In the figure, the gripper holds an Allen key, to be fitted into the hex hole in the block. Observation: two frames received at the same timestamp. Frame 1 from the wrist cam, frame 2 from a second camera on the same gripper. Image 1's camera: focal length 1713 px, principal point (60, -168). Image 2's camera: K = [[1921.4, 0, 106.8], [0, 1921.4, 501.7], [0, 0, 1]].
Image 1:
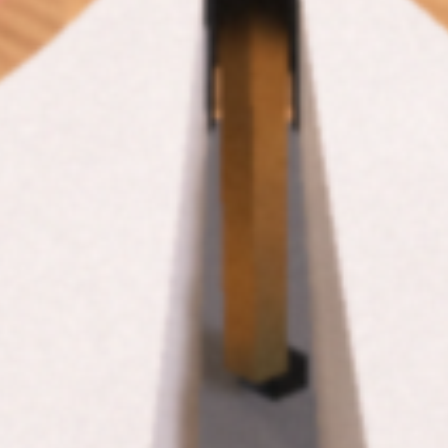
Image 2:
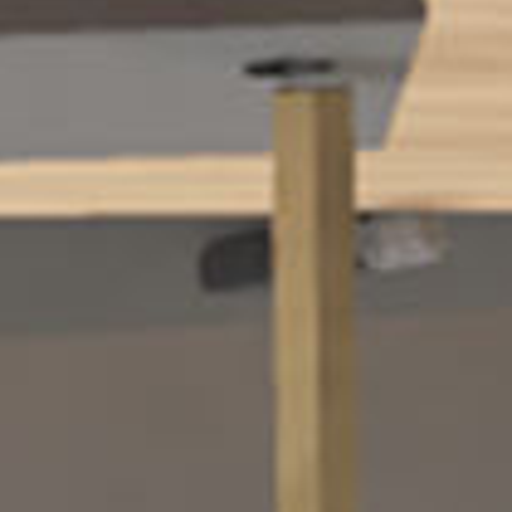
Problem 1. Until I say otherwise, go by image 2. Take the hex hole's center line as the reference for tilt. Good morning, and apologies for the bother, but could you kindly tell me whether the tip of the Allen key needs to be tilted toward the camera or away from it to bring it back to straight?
Away

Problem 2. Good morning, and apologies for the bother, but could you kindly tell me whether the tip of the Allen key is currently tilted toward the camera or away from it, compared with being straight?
Toward

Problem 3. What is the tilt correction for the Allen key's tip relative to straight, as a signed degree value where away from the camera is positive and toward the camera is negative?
+7.9°

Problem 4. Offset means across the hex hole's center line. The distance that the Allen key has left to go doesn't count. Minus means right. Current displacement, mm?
-2 mm
